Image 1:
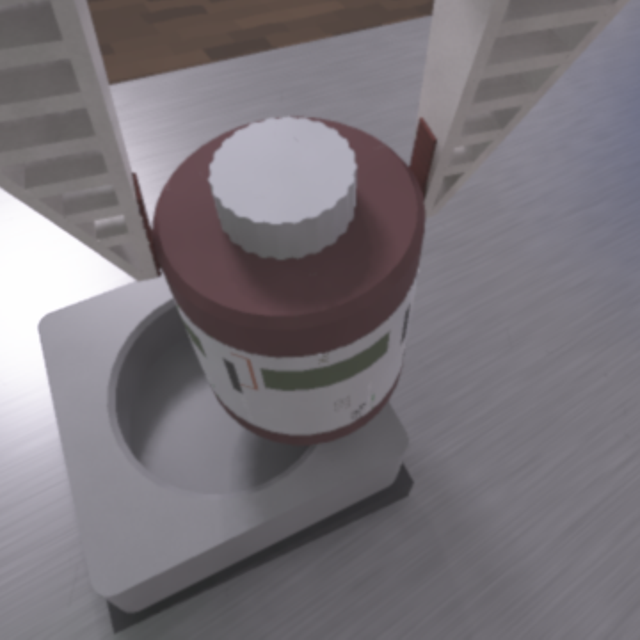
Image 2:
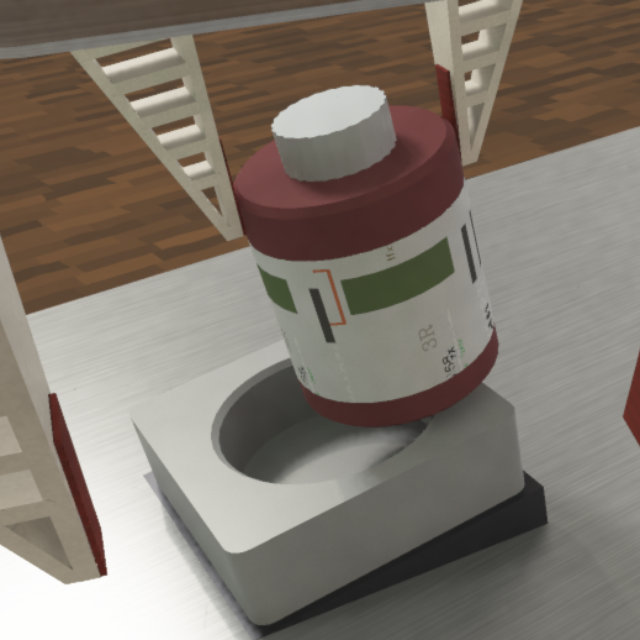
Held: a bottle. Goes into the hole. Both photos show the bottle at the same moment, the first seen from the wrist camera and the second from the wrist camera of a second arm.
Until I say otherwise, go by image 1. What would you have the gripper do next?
Tilt the bottle's rear end 4° to the right, pivoting on its leading end. Shift the bottle 26.4 mm to the left and 5.3 mm nearer to the camera. Then slide it straight in.

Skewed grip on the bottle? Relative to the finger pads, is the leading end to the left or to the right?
right
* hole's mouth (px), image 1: (222, 378)
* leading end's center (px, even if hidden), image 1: (303, 348)
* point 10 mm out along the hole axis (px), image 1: (219, 364)
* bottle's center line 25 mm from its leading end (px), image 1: (298, 308)
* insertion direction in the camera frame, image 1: [0.01, 0.64, 0.77]
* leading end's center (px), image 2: (400, 367)
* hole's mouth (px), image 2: (324, 409)
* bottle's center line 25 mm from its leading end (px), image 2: (381, 299)
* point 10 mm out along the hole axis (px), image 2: (317, 382)
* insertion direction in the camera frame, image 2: [0.18, 0.77, 0.61]
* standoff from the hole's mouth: 4.0 mm
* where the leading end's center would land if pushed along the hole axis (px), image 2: (402, 378)
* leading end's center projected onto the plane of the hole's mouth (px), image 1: (303, 354)
